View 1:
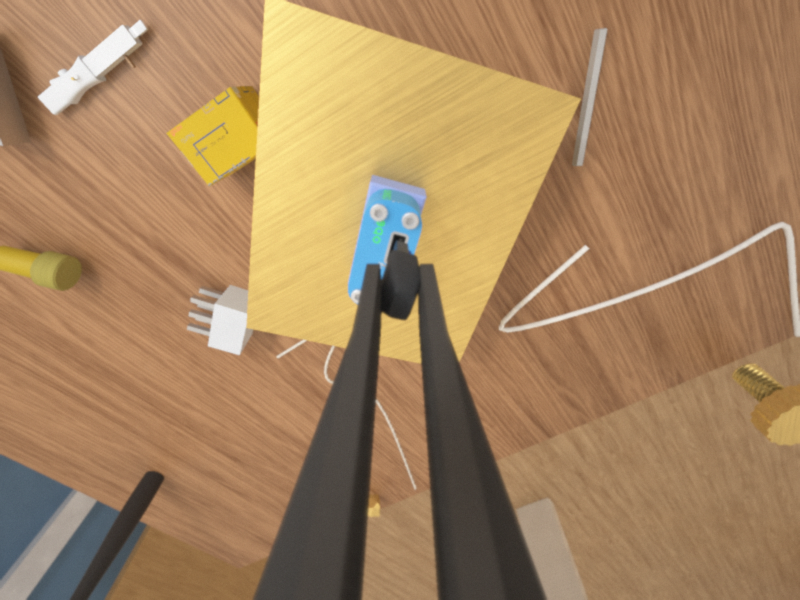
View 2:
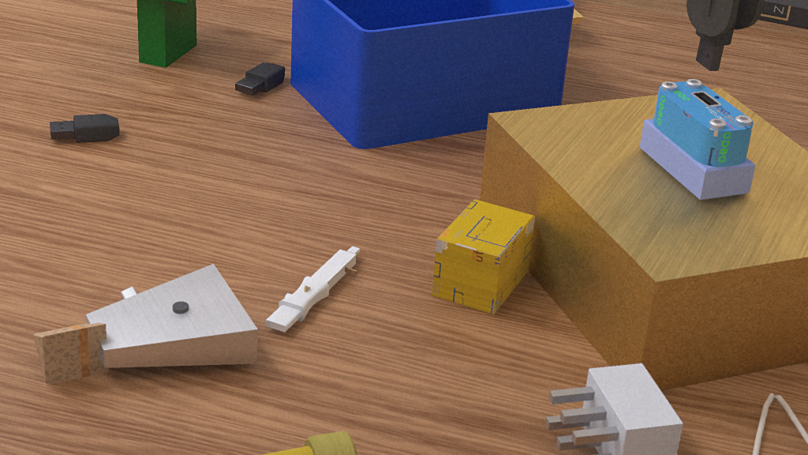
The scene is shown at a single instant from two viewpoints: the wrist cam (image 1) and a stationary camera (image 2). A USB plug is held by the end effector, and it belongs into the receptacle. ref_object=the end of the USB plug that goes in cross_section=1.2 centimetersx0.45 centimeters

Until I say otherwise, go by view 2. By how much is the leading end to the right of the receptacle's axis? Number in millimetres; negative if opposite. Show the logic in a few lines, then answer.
Leading end at (706, 65), receptacle at (706, 98)
Gap along the axis ≈ 13.9 mm
Pushed straight in, it lands at (701, 95)
Its miss has a component of 5.1 px to the left
Scale that way ≈ 2.38 px/mm
Offset = 5.1 / 2.38 = 2.1 mm
Answer: -2.1
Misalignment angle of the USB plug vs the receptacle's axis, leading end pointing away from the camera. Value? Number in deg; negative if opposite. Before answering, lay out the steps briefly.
Leading end at (706, 65)
10 mm back along its center line: (711, 43)
If it were straight, that would be at (711, 43)
The difference has a component of 0.2 px further from the camera
At about 0.85 px/mm, that's 0.2 / 0.85 = 0.2 mm
Its tail end leans asin(0.2 / 10) = 1° that way, so its leading end points nearer to the camera
Answer: -1
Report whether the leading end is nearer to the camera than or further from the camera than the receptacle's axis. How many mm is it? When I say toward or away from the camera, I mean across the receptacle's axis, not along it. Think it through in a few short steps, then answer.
View 2: leading end at (706, 65), receptacle at (706, 98)
View 1: leading end at (397, 256), receptacle at (396, 249)
Let g be the gap along the axis, d the offset away from view 2's camera, and s the offset to the right in view 2
s ≈ -2.1 mm
In view 2 it looks 13.8 mm out along the axis: 0.92 g + 0.39 d = 13.8
In view 1 it looks 0.6 mm across the axis (right is positive): 0.77 d + 0.64 s = 0.6
Solving: g = 13.9 mm, d = 2.5 mm
Answer: further, 2.5 mm
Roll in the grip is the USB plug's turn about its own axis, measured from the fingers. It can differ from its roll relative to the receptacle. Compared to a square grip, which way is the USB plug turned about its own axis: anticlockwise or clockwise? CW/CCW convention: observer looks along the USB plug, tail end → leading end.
clockwise
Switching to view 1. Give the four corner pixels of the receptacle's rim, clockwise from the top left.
(393, 233), (406, 236), (398, 264), (386, 261)
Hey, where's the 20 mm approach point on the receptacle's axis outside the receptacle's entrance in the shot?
(395, 271)
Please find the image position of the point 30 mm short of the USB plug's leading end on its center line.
(400, 298)
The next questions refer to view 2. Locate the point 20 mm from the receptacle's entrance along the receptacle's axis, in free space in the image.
(714, 55)
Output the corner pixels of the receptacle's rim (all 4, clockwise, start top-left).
(692, 93), (703, 92), (719, 104), (708, 105)
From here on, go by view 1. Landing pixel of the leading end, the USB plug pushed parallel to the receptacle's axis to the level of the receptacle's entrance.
(397, 242)
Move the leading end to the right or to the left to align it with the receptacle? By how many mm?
left, 0.6 mm
